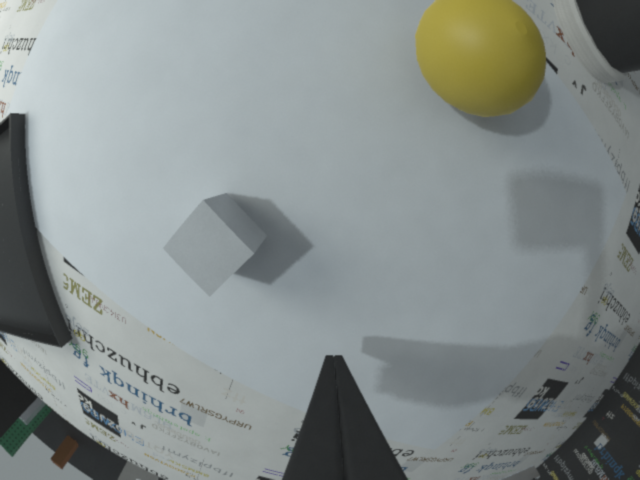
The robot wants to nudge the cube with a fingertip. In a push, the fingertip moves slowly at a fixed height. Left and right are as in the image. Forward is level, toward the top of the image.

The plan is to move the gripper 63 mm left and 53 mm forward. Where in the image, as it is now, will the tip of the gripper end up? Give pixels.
[197, 265]

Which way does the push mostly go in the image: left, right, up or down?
left

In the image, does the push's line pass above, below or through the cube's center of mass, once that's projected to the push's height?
Below it

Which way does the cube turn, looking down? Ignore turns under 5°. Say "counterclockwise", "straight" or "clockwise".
clockwise
